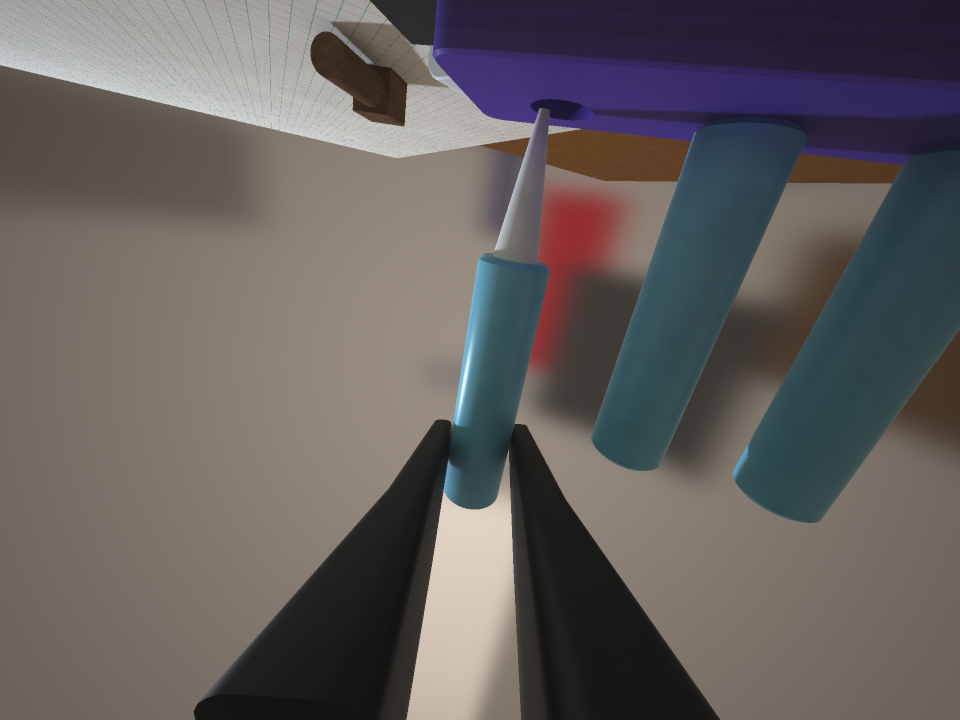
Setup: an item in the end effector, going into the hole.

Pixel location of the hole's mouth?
[561, 110]
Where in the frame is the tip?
[544, 110]
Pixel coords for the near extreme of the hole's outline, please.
[564, 100]
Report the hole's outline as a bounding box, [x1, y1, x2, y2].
[530, 99, 592, 120]
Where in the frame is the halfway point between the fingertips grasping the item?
[480, 432]
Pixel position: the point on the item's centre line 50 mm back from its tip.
[495, 361]
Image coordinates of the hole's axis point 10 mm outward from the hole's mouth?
[548, 173]
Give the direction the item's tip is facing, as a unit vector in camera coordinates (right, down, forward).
[0.16, -0.91, -0.38]
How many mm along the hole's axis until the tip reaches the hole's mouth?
0.2 mm
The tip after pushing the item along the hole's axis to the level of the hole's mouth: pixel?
[544, 109]
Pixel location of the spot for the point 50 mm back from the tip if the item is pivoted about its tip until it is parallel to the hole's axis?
[495, 361]
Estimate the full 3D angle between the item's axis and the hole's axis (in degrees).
0°
